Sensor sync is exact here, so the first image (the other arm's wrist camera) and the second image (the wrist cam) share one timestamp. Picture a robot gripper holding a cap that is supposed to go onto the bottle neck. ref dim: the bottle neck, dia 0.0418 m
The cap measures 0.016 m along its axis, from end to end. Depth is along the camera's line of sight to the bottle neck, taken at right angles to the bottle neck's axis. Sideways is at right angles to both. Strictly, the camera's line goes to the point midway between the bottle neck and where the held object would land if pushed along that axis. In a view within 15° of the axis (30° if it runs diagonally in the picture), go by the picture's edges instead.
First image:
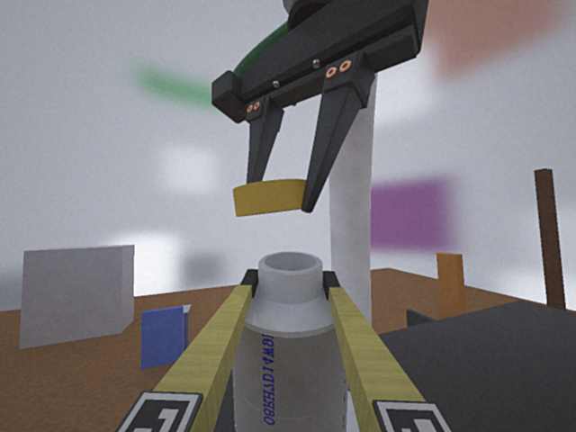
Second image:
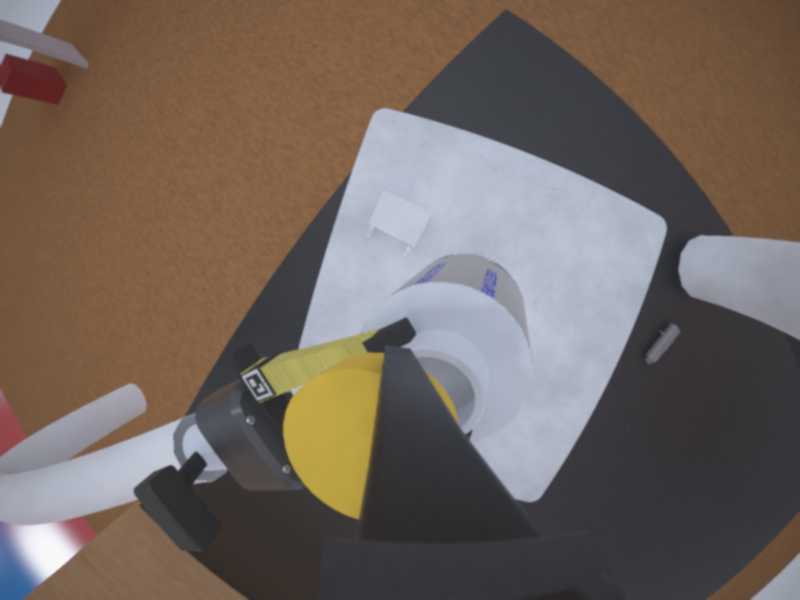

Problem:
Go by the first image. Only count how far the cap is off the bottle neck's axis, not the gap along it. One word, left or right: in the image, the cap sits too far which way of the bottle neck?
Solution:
left

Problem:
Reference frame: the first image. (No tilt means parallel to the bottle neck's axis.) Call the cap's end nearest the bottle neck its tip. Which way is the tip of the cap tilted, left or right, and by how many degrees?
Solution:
Right, 7 degrees

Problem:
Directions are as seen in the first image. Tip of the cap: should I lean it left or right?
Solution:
Left.

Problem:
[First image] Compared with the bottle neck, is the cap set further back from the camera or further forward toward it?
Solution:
Further forward

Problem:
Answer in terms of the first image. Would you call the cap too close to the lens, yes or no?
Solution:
Yes

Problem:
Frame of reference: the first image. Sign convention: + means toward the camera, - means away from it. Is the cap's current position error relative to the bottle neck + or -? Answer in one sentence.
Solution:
The error is +.

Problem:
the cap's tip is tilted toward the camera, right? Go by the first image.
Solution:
yes

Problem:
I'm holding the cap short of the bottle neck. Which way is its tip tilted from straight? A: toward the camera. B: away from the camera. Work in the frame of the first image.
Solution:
A
